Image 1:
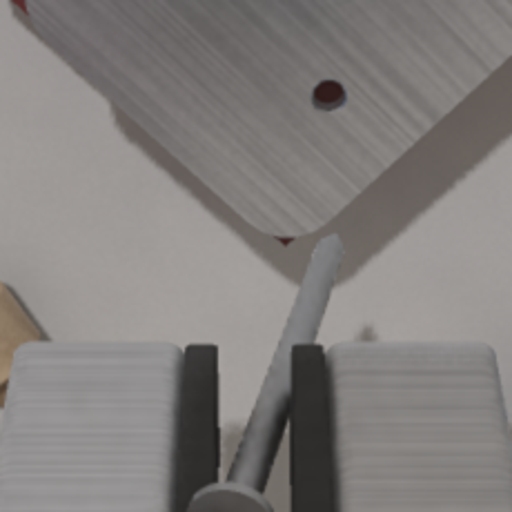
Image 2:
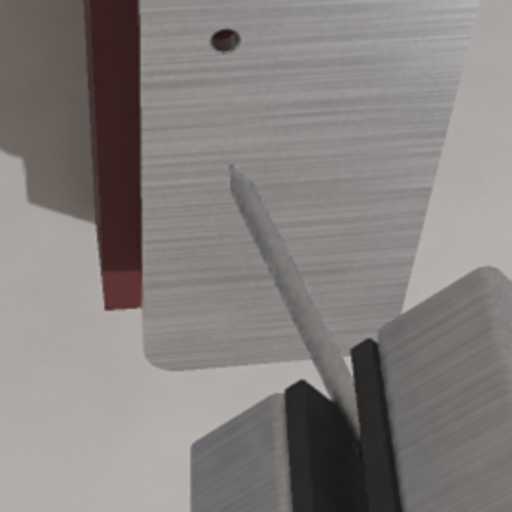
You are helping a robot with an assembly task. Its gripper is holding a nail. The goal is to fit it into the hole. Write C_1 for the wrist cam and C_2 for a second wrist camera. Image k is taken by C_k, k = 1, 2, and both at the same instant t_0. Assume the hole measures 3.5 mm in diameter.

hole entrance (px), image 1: (329, 96)
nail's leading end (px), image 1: (335, 235)
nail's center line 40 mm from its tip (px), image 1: (264, 431)
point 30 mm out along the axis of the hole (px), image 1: (342, 210)
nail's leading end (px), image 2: (231, 165)
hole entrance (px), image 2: (225, 41)
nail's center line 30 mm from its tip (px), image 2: (328, 362)
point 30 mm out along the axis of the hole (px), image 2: (262, 217)
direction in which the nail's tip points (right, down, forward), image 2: [-0.30, -0.73, 0.62]
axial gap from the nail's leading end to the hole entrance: 25.2 mm
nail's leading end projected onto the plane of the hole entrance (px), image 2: (201, 20)
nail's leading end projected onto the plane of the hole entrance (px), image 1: (325, 136)
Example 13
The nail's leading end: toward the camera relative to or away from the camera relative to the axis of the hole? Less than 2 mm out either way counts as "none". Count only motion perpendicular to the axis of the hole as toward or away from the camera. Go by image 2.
toward
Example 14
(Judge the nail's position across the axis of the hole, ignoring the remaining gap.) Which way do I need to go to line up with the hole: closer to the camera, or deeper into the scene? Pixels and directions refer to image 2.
Deeper into the scene.
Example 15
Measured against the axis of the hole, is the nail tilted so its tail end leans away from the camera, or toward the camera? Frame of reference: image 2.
toward
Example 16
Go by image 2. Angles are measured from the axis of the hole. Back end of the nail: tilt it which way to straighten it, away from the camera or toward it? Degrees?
Away from the camera, 2°
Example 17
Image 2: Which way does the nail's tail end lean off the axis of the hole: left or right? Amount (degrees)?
right, 11°
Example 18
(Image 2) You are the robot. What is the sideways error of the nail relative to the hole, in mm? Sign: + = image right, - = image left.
-2.3 mm
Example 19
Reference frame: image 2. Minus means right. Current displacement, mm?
2.3 mm
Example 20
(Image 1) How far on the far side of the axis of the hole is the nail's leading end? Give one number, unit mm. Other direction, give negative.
4.6
